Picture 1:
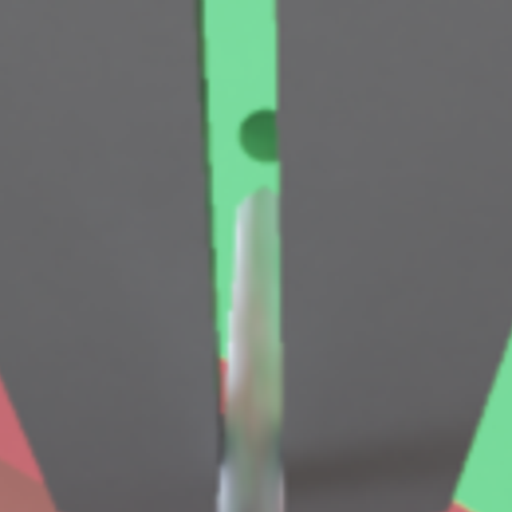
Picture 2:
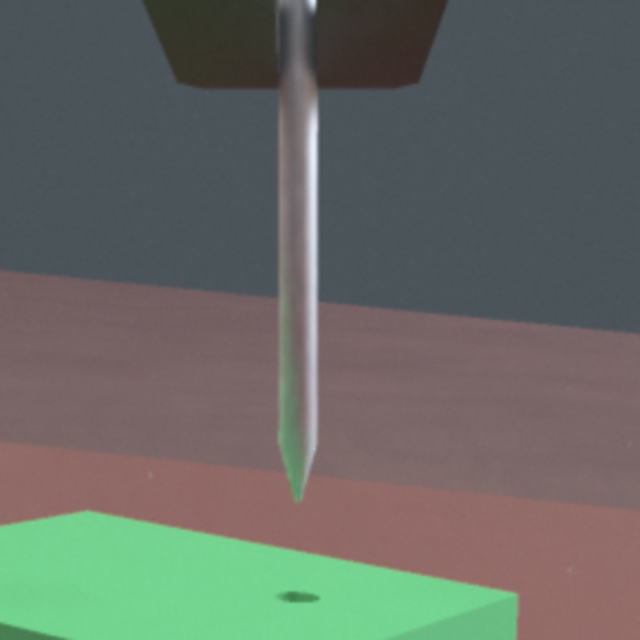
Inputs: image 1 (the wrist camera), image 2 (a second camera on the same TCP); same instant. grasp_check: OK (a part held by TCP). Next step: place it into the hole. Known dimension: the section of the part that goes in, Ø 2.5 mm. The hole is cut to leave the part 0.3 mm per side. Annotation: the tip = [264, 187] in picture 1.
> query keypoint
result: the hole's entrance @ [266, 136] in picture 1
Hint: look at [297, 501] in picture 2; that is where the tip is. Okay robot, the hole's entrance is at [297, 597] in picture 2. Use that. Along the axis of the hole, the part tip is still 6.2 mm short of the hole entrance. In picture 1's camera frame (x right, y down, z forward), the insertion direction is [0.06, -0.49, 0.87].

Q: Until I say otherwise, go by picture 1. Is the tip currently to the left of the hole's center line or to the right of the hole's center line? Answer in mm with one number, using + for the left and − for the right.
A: 0
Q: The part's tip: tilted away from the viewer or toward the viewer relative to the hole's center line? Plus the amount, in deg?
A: Away, 1°
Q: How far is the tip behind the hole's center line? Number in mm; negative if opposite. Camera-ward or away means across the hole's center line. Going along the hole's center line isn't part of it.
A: 0
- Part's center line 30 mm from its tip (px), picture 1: [253, 455]
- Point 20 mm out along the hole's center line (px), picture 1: [236, 293]
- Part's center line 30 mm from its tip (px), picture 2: [298, 47]
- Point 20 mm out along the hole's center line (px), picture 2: [314, 291]
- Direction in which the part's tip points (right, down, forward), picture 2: [0.00, 1.00, -0.04]
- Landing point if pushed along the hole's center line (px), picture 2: [292, 595]
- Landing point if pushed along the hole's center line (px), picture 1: [272, 143]
